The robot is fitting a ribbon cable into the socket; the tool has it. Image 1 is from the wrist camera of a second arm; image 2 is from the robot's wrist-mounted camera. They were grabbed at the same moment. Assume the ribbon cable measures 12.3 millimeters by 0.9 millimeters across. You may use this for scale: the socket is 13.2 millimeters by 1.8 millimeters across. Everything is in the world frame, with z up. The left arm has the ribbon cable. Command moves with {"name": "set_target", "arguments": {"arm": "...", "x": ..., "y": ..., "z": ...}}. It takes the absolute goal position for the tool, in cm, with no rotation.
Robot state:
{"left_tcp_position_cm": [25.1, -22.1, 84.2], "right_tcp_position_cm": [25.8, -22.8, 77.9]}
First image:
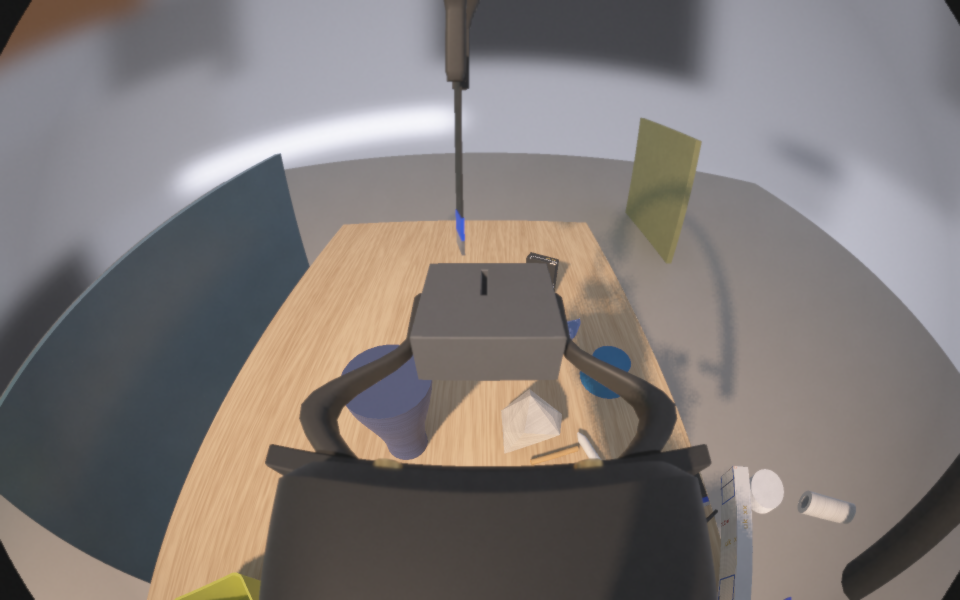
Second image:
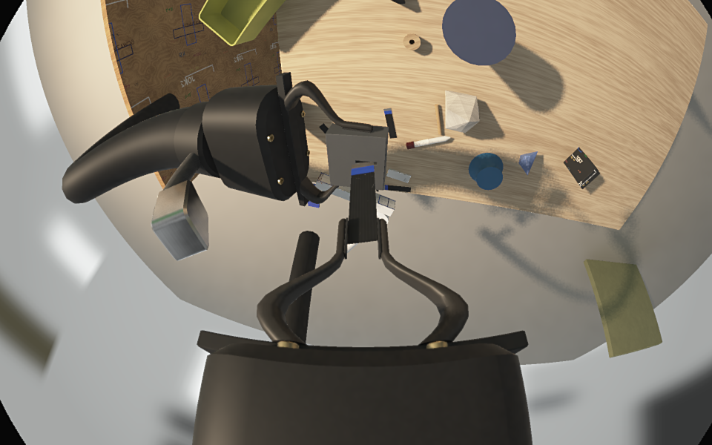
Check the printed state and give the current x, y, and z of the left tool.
[25.1, -22.1, 84.2]
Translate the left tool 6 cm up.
{"name": "set_target", "arguments": {"arm": "left", "x": 25.1, "y": -22.1, "z": 90.2}}
